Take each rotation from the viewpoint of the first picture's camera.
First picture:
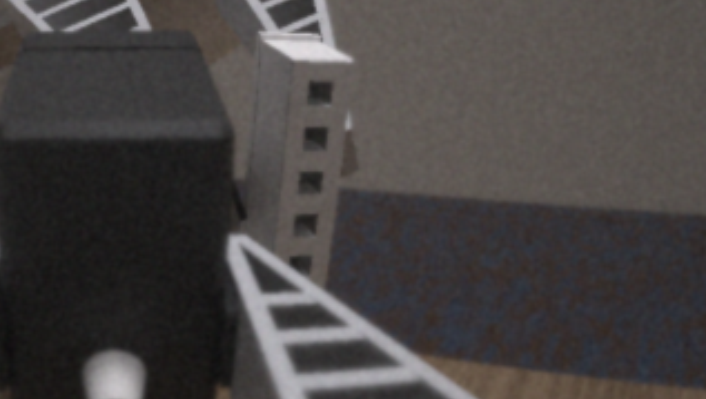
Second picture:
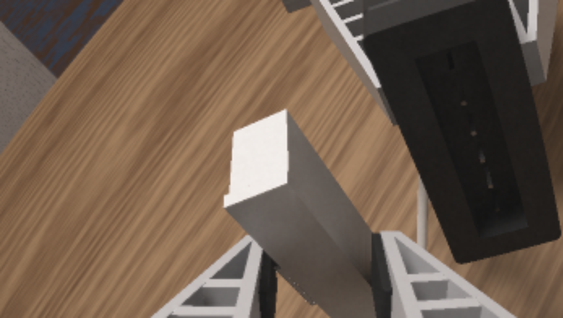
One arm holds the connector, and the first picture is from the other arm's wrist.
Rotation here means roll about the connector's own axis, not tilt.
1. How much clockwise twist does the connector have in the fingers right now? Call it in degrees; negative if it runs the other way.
25
